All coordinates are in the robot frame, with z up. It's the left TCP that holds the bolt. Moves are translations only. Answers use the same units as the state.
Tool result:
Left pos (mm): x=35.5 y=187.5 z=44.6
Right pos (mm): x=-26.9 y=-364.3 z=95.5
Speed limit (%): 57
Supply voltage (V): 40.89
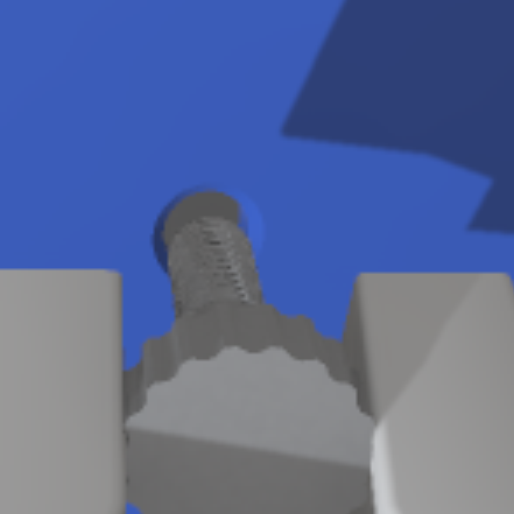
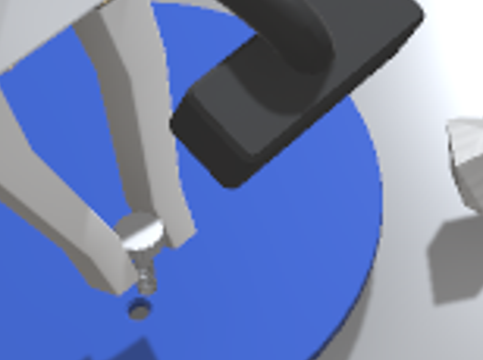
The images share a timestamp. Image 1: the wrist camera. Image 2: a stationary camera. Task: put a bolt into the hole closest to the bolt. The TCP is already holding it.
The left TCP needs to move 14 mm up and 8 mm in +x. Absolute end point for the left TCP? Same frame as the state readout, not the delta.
x=43.5 y=187.5 z=58.6
